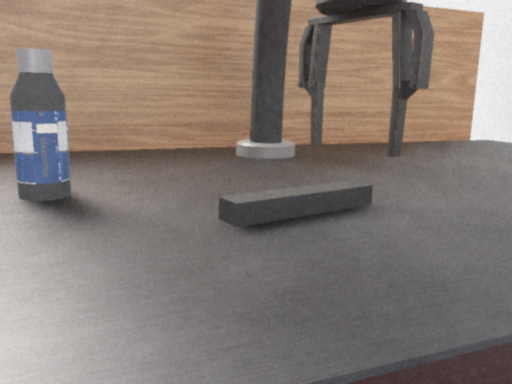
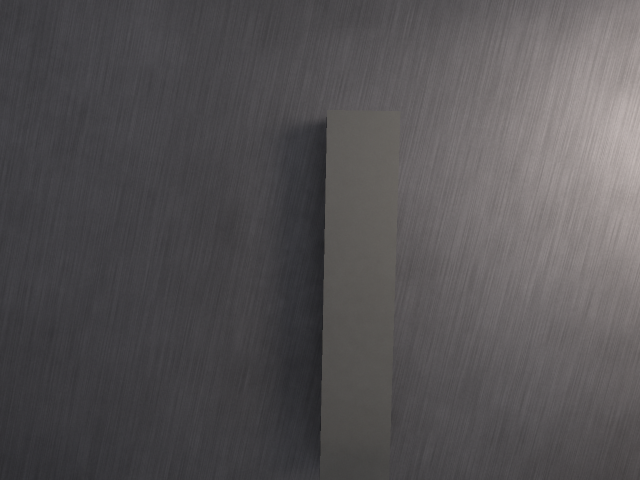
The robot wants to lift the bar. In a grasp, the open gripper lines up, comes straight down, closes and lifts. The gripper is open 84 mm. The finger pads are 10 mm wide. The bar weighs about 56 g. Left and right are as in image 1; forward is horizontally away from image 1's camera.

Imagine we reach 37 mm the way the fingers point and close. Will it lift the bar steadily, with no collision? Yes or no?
Yes
